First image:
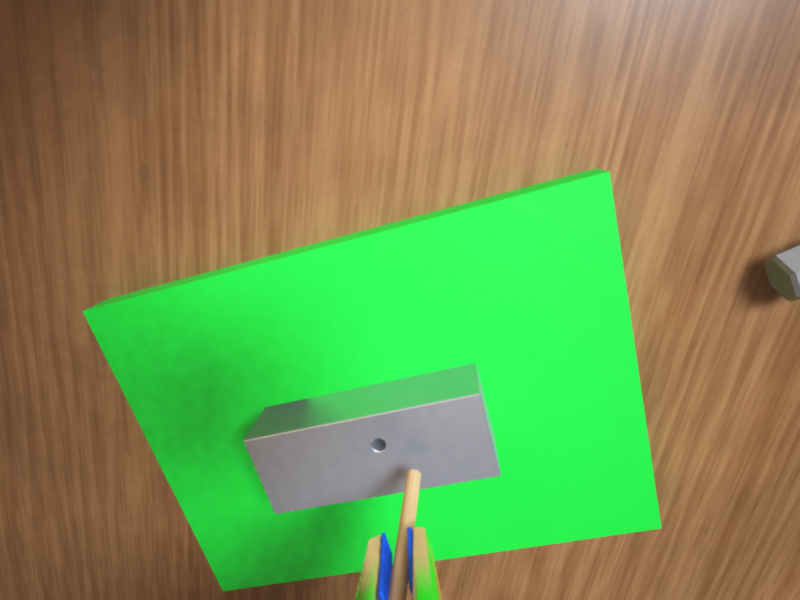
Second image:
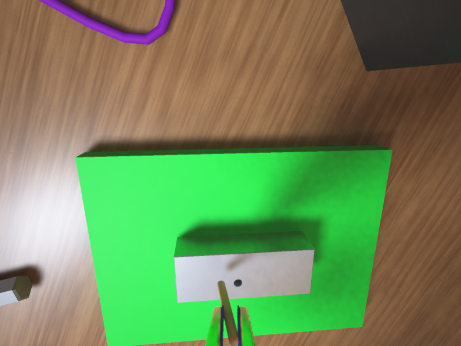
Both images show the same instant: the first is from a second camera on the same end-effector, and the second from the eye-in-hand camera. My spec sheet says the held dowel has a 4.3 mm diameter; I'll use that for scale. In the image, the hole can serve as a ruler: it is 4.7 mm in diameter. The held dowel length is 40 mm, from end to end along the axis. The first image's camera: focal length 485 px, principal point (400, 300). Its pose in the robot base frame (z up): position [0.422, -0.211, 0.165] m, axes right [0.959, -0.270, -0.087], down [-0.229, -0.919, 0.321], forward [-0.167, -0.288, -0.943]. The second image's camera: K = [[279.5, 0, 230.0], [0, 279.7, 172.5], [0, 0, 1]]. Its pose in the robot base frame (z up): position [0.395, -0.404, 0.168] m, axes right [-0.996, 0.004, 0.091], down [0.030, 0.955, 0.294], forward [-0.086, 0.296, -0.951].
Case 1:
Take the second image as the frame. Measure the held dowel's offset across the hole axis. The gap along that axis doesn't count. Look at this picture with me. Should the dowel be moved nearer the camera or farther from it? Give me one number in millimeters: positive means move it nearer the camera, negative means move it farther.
-8 mm

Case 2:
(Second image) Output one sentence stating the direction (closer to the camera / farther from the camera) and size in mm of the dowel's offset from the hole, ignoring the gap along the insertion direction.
The dowel is 8 mm closer to the camera.

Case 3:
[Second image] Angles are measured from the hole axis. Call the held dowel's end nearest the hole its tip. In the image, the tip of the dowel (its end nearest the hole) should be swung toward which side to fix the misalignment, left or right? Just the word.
right

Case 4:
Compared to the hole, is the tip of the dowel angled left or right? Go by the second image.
Left.

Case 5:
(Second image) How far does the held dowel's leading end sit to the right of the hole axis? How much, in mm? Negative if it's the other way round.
-10

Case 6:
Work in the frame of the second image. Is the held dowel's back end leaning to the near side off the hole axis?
Yes

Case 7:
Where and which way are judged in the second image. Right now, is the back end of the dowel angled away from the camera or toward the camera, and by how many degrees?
Toward the camera, 6.0 degrees
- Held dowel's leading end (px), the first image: (413, 474)
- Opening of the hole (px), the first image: (378, 445)
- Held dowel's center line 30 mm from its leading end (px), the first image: (401, 566)
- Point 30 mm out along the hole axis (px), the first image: (364, 514)
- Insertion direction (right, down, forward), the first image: [0.09, -0.32, 0.94]
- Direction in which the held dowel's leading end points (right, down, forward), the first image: [0.13, -0.44, 0.89]
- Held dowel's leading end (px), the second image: (220, 284)
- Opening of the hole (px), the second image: (238, 283)
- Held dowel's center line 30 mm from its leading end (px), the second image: (230, 323)
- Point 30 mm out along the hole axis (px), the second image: (245, 325)
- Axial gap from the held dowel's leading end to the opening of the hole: 8 mm
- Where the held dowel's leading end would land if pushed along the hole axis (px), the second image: (220, 274)
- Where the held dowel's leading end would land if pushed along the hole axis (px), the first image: (415, 457)

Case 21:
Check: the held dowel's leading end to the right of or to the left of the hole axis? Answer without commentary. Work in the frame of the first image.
Right

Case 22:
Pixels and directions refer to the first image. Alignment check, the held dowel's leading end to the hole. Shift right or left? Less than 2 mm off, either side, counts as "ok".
Left
